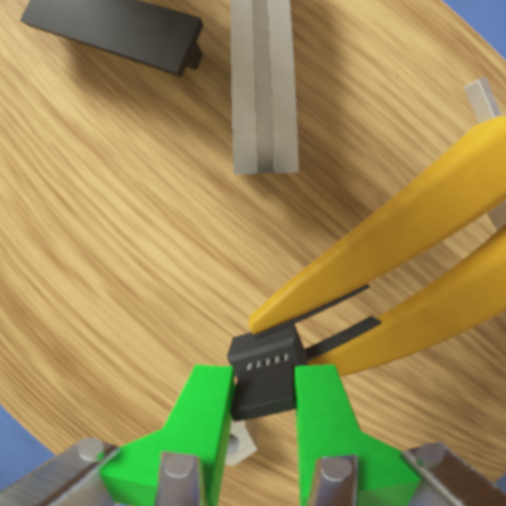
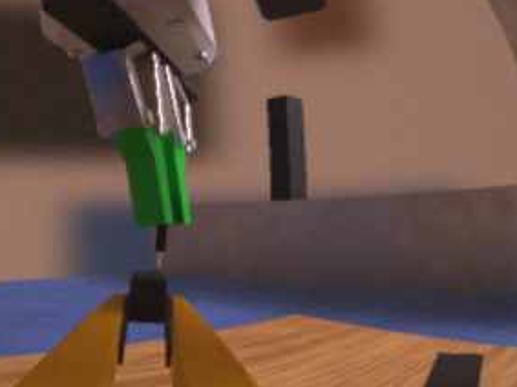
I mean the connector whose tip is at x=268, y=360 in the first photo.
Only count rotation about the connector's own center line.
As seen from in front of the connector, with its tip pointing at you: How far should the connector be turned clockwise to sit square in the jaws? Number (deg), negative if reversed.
-16.8

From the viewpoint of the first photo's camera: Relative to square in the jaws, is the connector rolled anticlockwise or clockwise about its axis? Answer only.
anticlockwise

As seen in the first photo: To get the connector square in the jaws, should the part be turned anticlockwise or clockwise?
clockwise
